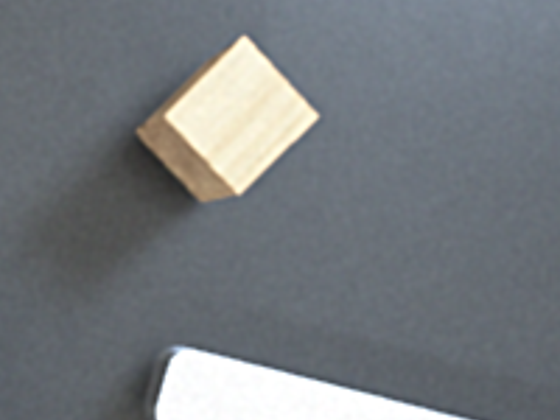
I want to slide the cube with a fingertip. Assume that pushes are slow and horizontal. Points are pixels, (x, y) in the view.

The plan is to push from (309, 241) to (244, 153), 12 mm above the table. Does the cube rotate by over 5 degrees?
No.

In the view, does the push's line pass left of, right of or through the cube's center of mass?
Through it

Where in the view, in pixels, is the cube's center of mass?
(221, 124)
